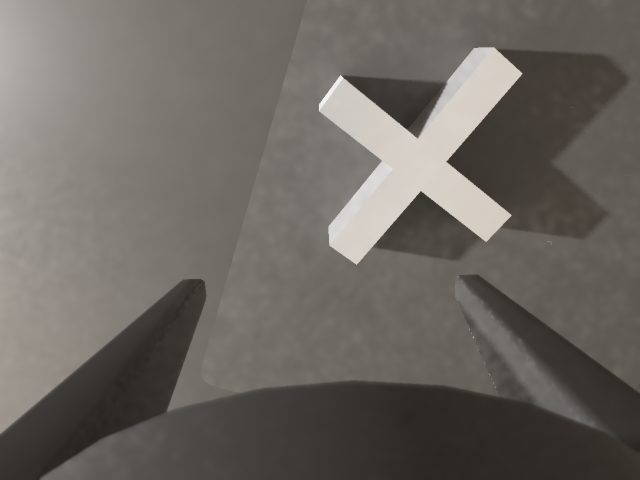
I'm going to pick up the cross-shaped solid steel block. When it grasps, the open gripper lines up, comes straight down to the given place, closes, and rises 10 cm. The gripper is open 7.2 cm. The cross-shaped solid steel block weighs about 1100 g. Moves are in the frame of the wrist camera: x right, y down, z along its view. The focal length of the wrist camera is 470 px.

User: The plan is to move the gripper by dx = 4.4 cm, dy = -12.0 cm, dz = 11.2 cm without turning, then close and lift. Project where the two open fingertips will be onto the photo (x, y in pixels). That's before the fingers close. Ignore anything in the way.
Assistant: (340, 39) and (477, 36)

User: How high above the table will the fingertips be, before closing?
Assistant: 0.9 cm

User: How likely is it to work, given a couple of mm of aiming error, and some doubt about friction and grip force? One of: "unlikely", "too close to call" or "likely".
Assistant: unlikely

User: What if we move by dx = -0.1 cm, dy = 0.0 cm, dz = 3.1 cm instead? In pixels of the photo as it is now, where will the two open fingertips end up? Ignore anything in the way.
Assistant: (223, 279) and (425, 276)

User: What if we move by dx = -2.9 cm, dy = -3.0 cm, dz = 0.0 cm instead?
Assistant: (104, 185) and (353, 180)

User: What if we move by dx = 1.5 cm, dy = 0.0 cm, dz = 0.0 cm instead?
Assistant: (258, 288) and (507, 284)

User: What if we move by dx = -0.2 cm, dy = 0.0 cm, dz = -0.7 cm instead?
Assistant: (192, 292) and (455, 288)

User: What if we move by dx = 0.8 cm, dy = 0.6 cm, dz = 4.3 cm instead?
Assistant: (253, 292) and (442, 289)

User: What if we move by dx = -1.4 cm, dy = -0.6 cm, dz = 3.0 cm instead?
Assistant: (185, 263) and (389, 259)
